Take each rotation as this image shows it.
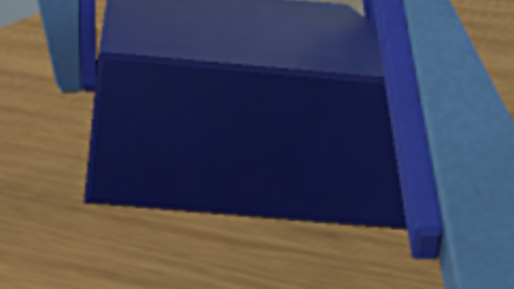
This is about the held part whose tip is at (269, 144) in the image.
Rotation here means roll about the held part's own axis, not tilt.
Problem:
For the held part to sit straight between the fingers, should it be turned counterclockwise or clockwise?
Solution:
counterclockwise
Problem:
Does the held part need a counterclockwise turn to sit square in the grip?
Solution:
yes
